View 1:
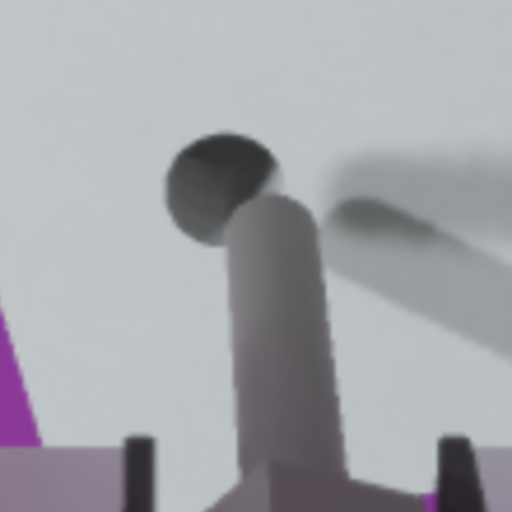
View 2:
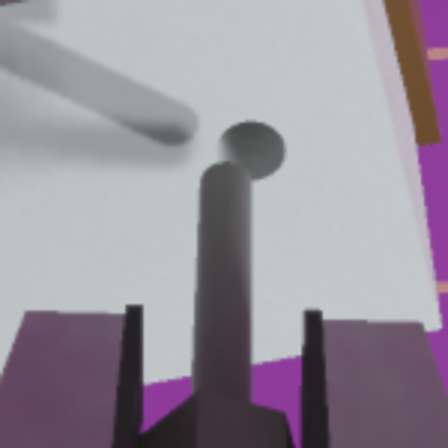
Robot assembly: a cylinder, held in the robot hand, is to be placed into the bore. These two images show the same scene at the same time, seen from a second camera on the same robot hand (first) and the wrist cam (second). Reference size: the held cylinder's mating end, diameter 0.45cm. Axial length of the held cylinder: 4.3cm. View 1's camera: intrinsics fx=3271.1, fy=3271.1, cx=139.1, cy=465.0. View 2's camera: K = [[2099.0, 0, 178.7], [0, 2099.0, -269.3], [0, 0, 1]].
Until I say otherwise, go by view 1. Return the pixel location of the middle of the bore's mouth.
x=225, y=190
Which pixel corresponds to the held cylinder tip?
x=271, y=233
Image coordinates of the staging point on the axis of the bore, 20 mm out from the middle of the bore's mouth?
x=232, y=349
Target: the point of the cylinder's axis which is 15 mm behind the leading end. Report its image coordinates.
x=283, y=365
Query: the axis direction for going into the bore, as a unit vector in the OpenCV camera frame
[0.01, -0.43, 0.90]
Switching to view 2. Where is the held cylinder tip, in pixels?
x=226, y=181
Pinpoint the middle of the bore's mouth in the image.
x=251, y=151
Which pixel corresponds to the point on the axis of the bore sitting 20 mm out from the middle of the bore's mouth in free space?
x=252, y=291
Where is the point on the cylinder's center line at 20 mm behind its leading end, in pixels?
x=223, y=323
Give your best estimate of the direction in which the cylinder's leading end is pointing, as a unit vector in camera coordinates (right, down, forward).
[0.03, -0.34, 0.94]
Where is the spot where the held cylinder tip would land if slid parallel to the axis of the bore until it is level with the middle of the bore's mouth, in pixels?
x=226, y=148
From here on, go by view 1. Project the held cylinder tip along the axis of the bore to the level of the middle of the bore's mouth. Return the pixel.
x=268, y=195
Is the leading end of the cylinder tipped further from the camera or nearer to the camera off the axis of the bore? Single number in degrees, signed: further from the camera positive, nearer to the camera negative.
-2
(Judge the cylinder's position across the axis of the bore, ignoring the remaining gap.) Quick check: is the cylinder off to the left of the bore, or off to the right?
It's off to the right.
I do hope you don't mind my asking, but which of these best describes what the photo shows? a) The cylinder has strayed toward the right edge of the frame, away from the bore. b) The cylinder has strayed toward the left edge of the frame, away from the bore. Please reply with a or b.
a
